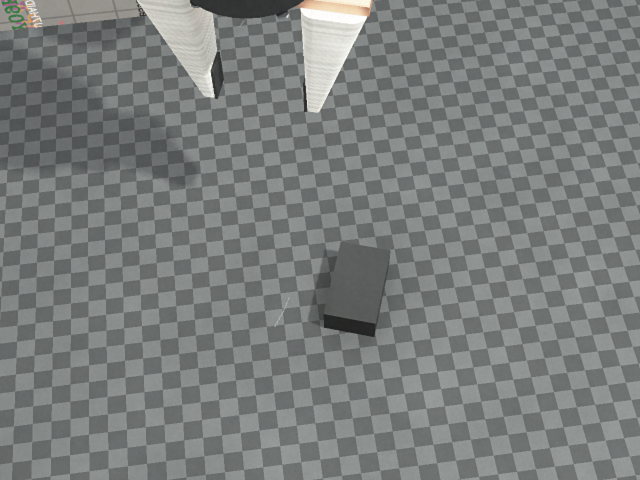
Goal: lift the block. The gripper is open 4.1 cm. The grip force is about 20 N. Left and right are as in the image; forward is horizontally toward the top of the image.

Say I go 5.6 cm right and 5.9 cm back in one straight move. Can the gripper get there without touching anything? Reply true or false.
true
